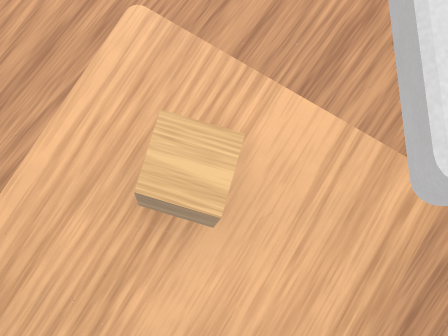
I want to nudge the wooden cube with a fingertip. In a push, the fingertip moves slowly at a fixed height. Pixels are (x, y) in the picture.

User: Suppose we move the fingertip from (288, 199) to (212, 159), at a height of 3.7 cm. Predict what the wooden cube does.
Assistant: It slides, and turns counterclockwise by about 25° (seen from above).
